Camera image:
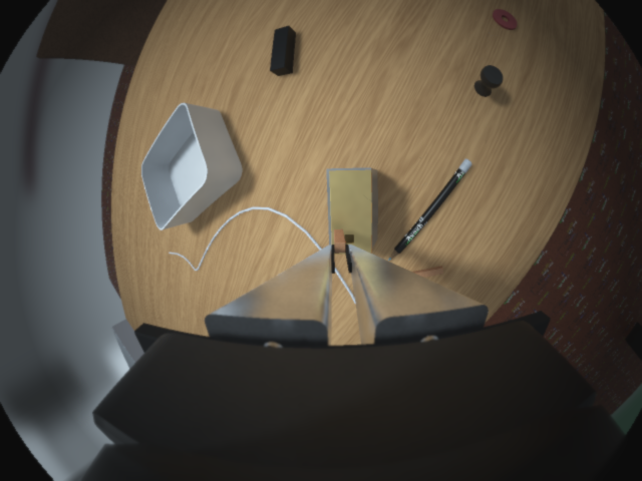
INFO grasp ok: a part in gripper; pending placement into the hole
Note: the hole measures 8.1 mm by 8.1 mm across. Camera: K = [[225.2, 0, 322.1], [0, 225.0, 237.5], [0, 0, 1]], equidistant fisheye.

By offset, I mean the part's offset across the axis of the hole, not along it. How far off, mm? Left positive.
9.3 mm
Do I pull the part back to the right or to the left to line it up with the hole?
right
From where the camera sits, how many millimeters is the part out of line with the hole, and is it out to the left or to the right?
9.3 mm, to the left
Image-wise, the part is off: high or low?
High
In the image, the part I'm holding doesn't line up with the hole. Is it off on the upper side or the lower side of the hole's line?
upper
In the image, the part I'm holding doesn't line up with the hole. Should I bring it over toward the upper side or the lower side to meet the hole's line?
lower
